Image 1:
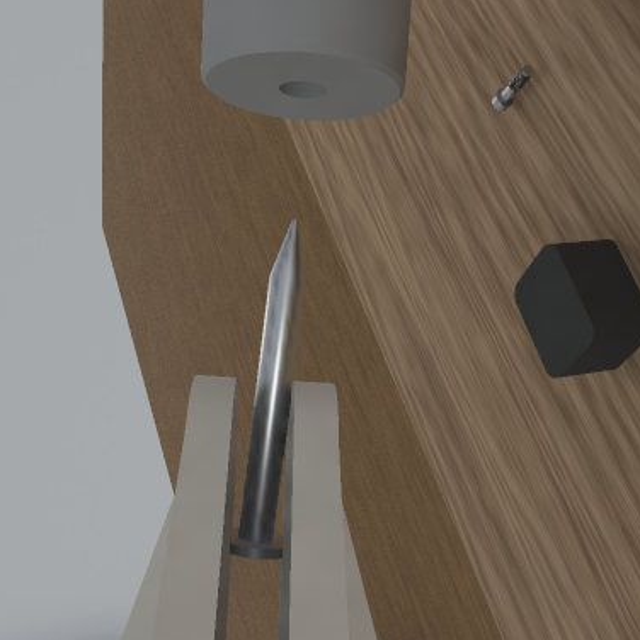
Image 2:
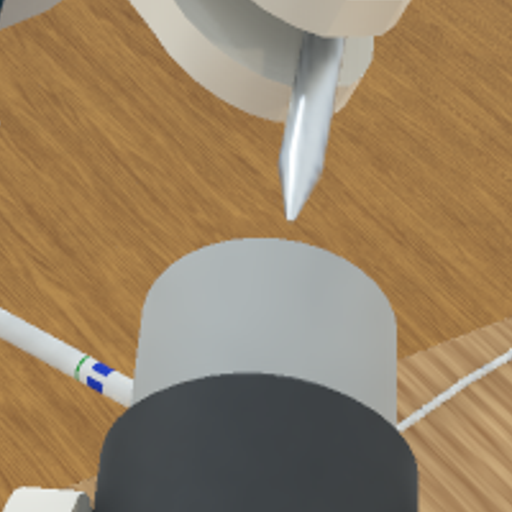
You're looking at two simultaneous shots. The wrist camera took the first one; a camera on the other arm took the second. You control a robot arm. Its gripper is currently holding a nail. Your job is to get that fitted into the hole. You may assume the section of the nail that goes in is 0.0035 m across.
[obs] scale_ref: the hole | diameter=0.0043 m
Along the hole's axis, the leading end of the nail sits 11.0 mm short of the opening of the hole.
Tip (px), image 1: [295, 219]
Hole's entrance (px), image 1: [302, 89]
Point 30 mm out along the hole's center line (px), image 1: [284, 426]
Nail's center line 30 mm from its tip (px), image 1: [256, 532]
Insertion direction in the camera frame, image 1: [0.06, -0.99, -0.14]
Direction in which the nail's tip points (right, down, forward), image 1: [0.13, -0.97, -0.21]
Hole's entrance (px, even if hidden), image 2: [270, 330]
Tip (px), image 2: [290, 221]
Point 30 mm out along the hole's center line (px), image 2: [289, 44]
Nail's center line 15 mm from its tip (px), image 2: [316, 80]
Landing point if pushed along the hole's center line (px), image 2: [283, 335]
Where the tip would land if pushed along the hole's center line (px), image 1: [302, 93]
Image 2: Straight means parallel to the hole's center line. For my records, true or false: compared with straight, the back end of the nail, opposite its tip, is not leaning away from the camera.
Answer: True
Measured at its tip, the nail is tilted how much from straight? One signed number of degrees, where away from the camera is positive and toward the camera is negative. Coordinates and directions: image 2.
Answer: +2°
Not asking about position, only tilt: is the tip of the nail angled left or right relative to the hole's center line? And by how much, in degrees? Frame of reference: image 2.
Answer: Left, 5 degrees
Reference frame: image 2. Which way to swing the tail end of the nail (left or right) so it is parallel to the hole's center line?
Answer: Left
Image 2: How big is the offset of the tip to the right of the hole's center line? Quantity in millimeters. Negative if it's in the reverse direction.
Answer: 0.9
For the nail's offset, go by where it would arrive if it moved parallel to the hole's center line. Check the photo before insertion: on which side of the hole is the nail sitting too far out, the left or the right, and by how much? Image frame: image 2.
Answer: The right, 0.9 mm
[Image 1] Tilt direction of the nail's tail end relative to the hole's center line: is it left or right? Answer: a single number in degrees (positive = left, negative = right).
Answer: 4
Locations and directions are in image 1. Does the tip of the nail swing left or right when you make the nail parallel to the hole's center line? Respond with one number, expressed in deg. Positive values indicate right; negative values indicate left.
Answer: -4
